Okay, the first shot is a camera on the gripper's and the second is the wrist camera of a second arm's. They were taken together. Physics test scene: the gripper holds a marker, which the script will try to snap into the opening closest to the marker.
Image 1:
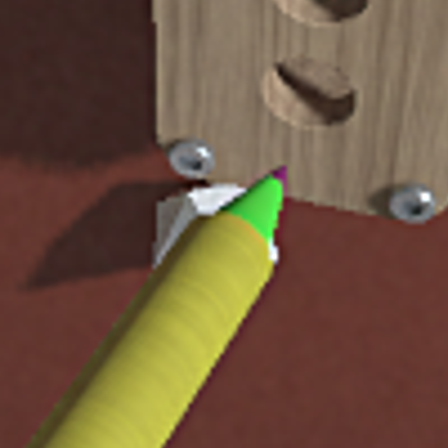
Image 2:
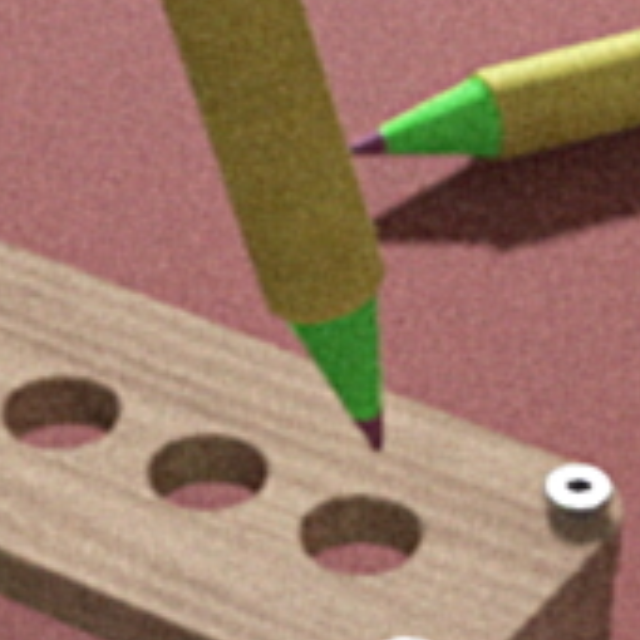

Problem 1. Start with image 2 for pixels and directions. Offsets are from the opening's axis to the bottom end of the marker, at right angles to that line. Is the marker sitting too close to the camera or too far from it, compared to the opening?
Too close
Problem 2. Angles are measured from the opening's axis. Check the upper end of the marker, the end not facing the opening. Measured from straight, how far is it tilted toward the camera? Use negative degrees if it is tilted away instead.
2°
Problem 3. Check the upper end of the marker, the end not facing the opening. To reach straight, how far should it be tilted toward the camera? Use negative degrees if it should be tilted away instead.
-2°
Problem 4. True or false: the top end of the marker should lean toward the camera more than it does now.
False
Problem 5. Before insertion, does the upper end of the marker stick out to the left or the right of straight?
left
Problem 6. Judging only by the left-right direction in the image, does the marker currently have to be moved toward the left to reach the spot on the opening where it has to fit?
Yes
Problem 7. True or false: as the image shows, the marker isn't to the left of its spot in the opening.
True
